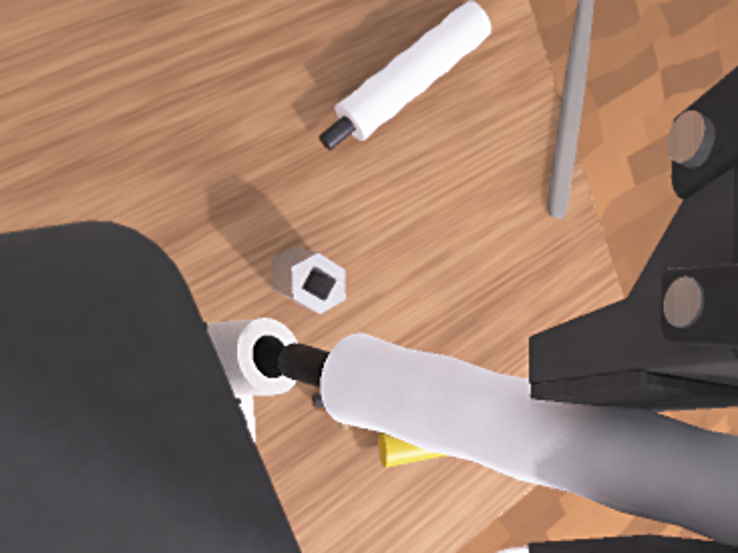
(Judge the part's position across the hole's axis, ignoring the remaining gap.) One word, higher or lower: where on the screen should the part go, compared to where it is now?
higher

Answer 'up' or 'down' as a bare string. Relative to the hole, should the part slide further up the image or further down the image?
up

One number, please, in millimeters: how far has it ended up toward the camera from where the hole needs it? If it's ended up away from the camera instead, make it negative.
+1 mm

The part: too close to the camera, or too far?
Too close

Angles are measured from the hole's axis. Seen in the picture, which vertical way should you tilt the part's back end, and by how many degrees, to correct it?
Up, 15°
